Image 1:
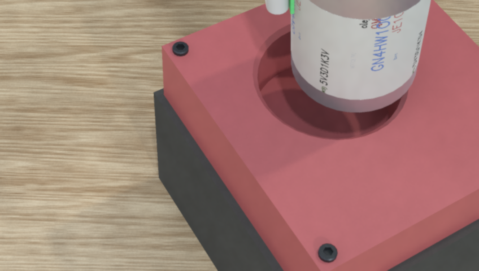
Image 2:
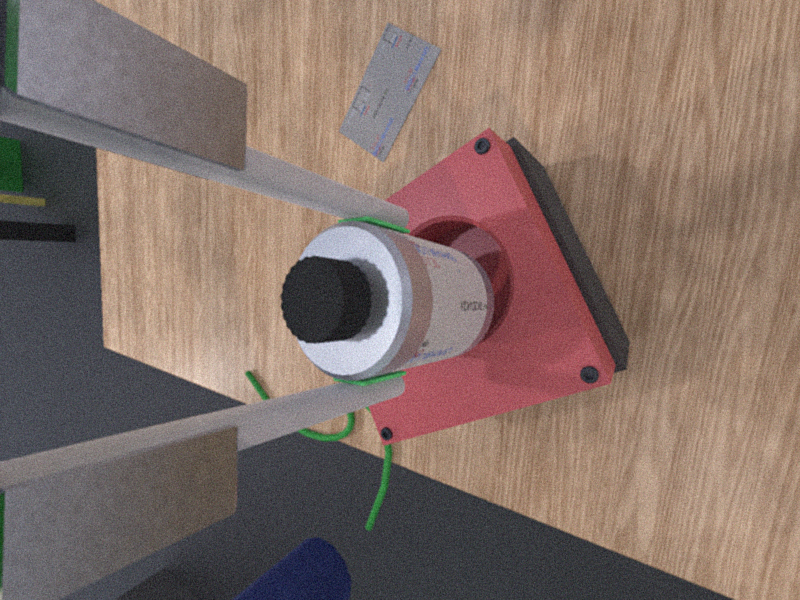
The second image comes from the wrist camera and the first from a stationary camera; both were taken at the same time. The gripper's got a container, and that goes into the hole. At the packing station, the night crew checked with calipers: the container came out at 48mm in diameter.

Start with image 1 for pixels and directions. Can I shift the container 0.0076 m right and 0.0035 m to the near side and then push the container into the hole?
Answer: Not yet. That move goes the wrong way. Swing the container's back end 5 deg right and 4 deg to the far side, pivoting on its leading end. Move the container 0.0076 m left and 0.0035 m to the near side. Then slide it straight in.
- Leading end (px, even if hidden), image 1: (353, 64)
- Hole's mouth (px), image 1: (330, 75)
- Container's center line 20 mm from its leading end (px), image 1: (356, 30)
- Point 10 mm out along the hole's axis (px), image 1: (334, 59)
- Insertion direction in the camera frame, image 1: [-0.04, 0.58, 0.81]
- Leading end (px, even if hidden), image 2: (443, 303)
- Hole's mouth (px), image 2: (446, 283)
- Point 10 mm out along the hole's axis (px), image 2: (436, 284)
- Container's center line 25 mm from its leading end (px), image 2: (414, 302)
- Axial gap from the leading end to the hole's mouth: 0.0054 m
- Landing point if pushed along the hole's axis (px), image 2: (448, 301)
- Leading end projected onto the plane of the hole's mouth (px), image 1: (351, 73)
